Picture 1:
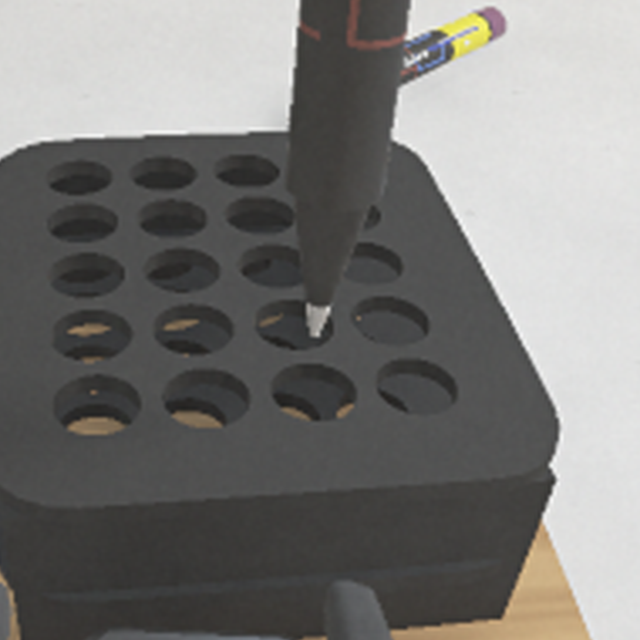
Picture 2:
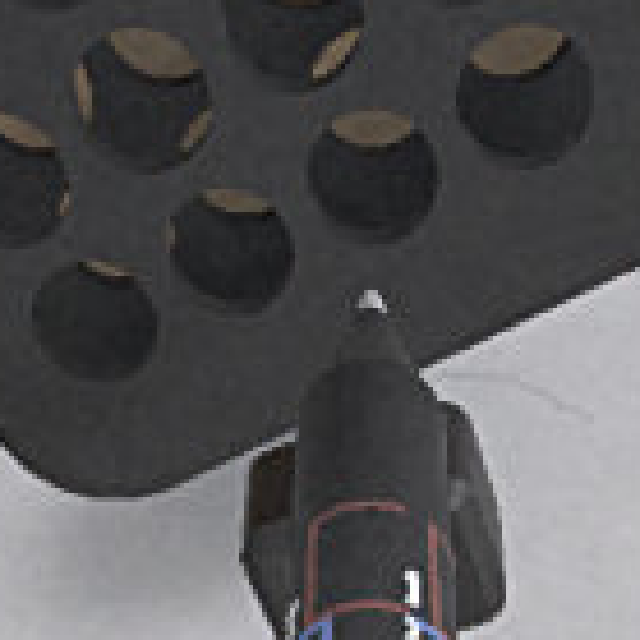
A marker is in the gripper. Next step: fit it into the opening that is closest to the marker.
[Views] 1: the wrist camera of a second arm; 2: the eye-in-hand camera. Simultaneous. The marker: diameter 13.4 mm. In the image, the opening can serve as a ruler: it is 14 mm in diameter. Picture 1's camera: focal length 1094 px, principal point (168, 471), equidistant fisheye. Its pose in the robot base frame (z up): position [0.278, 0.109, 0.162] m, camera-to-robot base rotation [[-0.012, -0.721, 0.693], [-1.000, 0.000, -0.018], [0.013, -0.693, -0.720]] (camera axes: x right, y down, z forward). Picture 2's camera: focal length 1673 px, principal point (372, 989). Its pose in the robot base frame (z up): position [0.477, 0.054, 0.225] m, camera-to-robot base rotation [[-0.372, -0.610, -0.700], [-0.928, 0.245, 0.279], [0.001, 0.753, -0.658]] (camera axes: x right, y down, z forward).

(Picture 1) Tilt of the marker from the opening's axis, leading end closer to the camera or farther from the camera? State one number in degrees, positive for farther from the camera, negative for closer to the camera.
-1
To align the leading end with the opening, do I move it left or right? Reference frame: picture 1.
right
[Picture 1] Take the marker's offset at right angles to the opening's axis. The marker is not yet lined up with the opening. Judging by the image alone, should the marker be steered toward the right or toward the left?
Toward the right
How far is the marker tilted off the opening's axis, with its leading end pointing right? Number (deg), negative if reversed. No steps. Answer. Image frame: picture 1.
0
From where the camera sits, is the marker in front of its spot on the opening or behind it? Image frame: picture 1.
in front
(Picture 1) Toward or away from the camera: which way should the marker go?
Away from the camera
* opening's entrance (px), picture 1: (313, 391)
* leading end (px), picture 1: (314, 334)
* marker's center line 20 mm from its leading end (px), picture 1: (329, 219)
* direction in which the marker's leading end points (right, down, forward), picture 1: [-0.02, 0.70, 0.71]
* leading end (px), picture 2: (370, 296)
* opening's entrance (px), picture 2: (372, 180)
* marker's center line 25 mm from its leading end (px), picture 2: (370, 425)
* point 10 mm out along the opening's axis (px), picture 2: (372, 223)
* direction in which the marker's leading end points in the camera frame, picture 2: [0.00, -0.74, 0.67]
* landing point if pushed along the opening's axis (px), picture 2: (370, 227)
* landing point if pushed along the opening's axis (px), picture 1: (304, 410)
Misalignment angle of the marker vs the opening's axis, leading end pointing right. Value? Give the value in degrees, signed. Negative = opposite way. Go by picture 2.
0
